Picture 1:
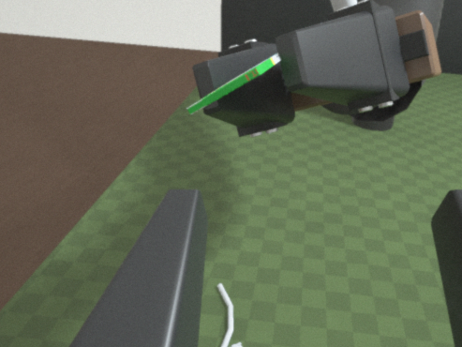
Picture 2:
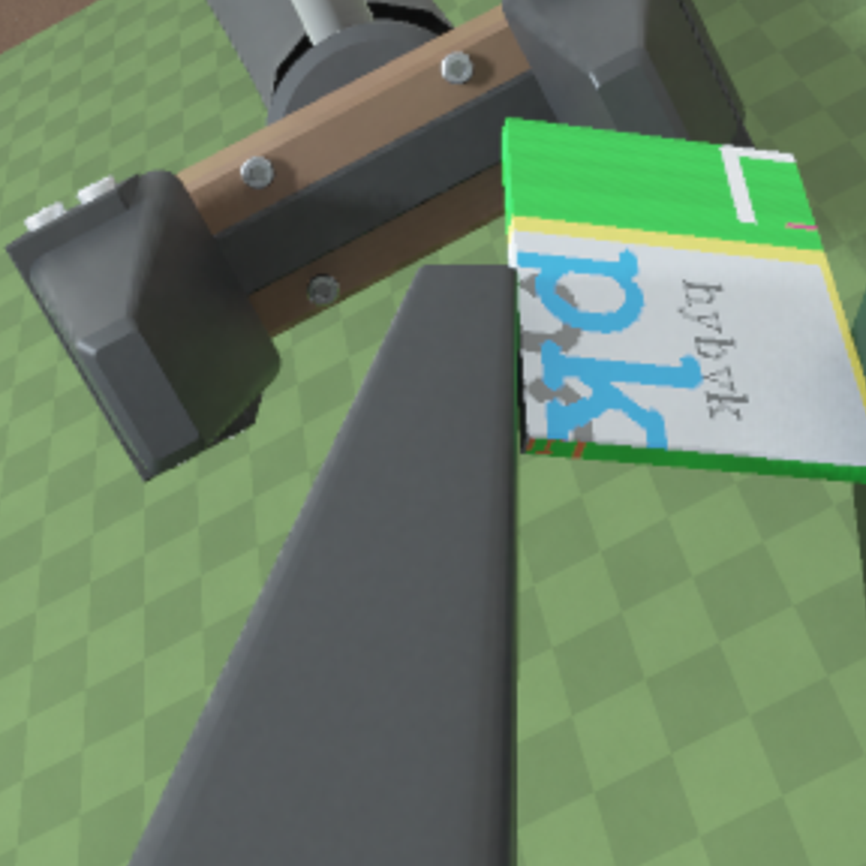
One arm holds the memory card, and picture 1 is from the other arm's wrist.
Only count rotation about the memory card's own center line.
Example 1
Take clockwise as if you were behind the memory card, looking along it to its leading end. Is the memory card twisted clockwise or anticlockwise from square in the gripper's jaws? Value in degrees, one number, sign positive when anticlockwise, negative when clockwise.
-12
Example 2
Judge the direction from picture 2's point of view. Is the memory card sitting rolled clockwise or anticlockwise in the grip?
Clockwise
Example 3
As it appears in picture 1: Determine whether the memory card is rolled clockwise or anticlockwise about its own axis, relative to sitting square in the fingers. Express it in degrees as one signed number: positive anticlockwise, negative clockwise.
12
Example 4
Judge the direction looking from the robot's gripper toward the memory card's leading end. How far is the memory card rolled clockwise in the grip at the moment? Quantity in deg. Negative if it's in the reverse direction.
12
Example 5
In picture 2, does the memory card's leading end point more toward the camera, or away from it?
Away
